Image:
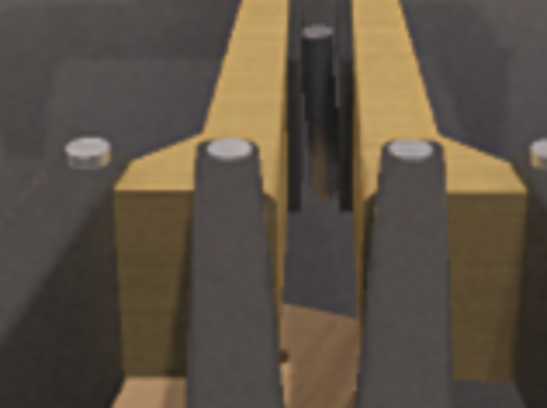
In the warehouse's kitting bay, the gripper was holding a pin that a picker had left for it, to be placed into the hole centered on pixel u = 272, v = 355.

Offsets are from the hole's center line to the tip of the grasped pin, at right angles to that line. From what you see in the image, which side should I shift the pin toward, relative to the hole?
The left

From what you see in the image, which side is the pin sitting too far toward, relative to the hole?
The right

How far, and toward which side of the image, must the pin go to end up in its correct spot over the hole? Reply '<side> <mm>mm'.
left 8mm

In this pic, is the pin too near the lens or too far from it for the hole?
Too far

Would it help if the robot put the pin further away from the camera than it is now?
No

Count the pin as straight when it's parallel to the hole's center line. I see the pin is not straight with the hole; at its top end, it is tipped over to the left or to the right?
It is tipped to the left.
